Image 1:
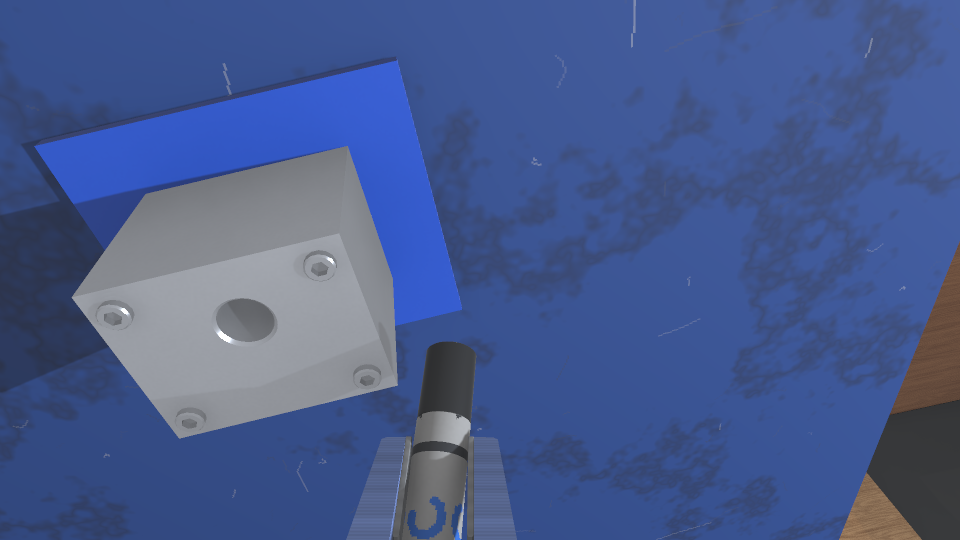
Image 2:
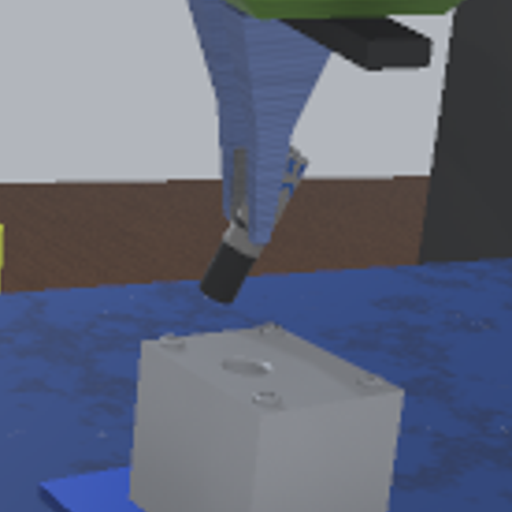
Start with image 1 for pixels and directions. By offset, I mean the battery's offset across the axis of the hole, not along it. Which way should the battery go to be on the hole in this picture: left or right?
left
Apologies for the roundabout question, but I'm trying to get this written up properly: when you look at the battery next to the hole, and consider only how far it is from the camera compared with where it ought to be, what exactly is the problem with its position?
It's too far from the camera
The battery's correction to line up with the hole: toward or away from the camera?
Toward
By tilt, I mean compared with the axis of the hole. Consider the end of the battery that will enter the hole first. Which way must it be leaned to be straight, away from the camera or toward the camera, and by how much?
Away from the camera, 20°
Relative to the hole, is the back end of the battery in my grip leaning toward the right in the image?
No
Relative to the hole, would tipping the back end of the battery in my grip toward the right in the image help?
Yes
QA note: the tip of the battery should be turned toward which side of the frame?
Left
